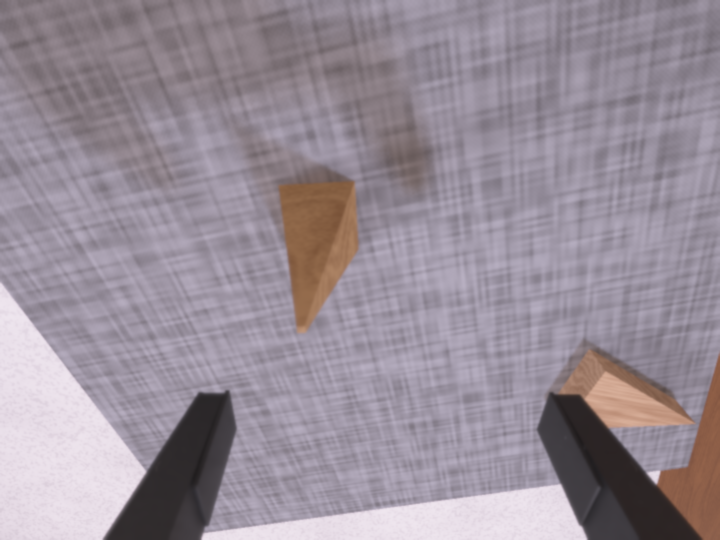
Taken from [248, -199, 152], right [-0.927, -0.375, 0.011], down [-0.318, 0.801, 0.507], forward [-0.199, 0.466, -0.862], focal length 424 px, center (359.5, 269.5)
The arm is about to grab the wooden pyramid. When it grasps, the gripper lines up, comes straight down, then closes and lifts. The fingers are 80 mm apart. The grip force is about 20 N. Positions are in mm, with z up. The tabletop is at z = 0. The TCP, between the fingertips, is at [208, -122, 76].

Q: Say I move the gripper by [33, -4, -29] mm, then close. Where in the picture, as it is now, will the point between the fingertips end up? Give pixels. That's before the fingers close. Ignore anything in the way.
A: [285, 296]

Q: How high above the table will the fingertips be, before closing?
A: 47 mm

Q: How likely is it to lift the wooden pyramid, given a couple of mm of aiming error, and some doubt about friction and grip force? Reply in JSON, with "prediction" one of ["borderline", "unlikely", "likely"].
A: {"prediction": "likely"}

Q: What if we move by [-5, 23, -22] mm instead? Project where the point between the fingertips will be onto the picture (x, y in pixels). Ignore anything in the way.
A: [371, 405]

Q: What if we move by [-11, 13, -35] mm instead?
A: [396, 362]

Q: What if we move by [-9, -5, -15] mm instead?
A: [420, 365]

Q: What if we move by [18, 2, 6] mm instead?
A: [320, 416]
